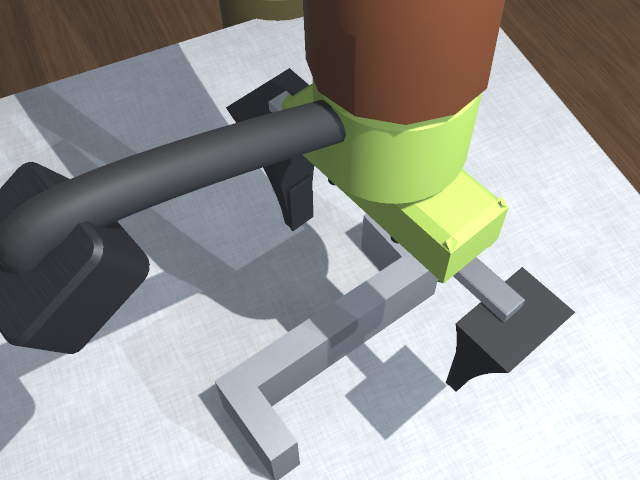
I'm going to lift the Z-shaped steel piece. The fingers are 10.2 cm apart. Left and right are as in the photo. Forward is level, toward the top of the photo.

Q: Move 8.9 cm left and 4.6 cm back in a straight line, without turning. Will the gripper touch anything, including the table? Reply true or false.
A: false
